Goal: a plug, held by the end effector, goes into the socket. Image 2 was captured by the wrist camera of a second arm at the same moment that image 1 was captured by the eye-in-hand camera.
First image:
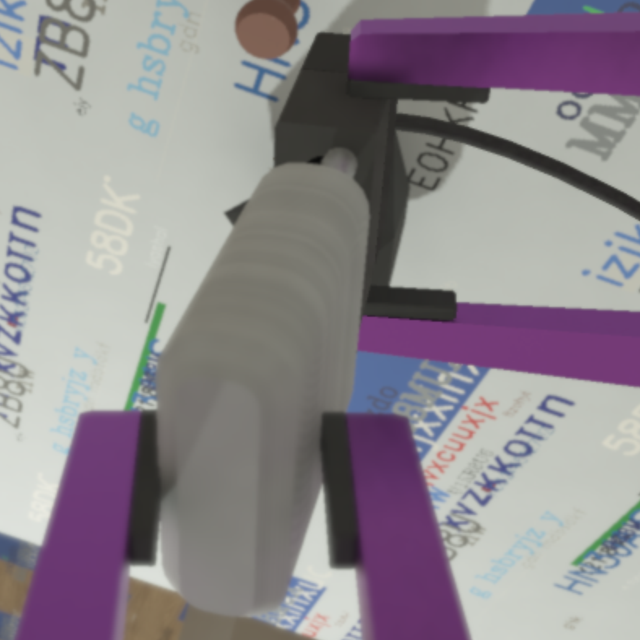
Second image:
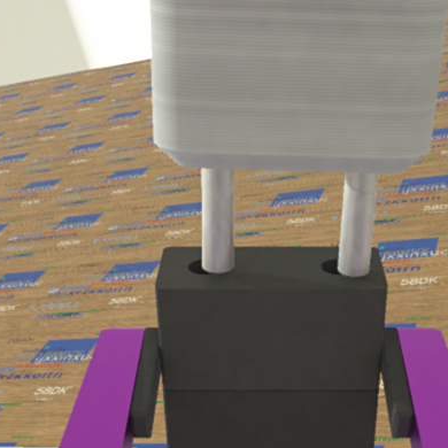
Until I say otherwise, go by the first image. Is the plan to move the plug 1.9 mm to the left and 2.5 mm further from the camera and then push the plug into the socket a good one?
Not yet. Swing the plug's rear end 3° to the right, pivoting on its leading end. Then make that move, and guide it straight in.
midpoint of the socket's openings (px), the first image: (318, 236)
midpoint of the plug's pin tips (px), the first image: (336, 227)
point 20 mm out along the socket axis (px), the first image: (291, 318)
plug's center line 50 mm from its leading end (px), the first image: (237, 458)
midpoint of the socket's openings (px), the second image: (271, 266)
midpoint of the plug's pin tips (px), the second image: (285, 271)
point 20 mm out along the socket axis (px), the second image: (271, 131)
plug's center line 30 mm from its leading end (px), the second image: (295, 51)
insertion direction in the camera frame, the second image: [0.00, 0.86, 0.51]
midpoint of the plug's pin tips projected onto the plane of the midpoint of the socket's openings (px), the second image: (285, 274)
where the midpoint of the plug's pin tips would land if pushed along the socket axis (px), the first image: (336, 225)
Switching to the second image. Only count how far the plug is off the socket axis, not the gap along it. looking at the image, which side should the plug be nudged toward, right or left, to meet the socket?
left
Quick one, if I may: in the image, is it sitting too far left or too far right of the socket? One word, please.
right
